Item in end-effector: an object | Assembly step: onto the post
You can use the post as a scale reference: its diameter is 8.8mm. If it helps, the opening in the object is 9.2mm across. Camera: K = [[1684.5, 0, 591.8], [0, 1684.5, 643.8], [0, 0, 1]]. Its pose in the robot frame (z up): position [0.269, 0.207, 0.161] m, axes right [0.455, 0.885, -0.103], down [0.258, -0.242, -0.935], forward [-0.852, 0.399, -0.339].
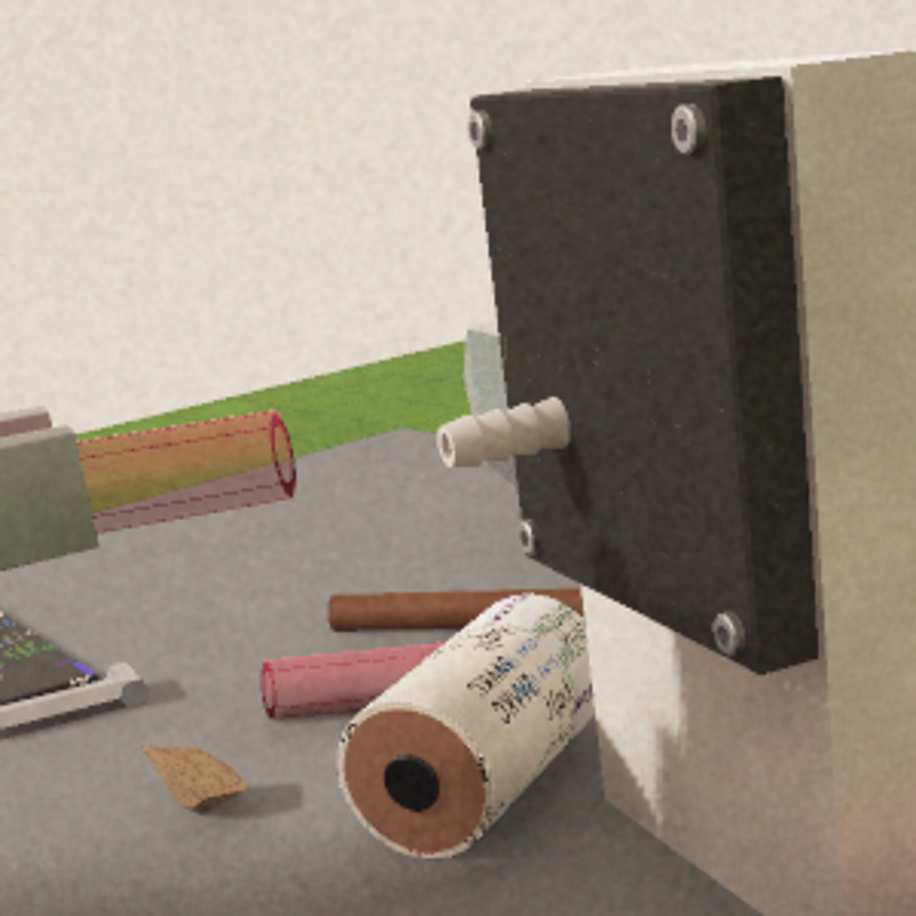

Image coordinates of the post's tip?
[446, 446]

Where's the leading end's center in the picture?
[282, 454]

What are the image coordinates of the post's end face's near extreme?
[453, 445]

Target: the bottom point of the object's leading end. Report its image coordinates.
[291, 498]

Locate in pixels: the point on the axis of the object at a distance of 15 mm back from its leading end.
[189, 470]

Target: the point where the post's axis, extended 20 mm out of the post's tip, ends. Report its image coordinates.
[332, 470]

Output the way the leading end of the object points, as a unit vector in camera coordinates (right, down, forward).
[0.90, -0.21, 0.38]

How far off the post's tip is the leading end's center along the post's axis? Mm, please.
27.5 mm

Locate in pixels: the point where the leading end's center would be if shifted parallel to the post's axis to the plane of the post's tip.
[442, 421]

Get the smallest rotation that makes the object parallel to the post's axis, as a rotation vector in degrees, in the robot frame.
[2, 0, 2]

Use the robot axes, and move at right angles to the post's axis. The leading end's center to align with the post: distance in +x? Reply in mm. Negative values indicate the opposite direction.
0.1

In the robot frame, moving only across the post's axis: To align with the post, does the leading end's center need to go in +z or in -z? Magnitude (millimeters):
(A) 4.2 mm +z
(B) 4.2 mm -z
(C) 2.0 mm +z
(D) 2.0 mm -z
B

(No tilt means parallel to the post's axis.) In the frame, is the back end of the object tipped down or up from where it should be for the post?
up

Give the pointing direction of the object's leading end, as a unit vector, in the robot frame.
[0.03, 1.00, -0.03]

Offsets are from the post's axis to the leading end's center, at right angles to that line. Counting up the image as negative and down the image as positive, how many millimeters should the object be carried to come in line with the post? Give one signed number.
+4.1 mm

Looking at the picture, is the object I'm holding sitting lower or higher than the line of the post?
higher

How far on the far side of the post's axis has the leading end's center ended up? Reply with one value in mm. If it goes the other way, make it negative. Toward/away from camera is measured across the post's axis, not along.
-0.9

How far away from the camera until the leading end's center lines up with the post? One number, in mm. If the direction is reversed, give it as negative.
0.9

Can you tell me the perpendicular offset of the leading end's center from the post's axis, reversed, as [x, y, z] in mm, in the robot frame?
[0.1, 0.0, -4.2]
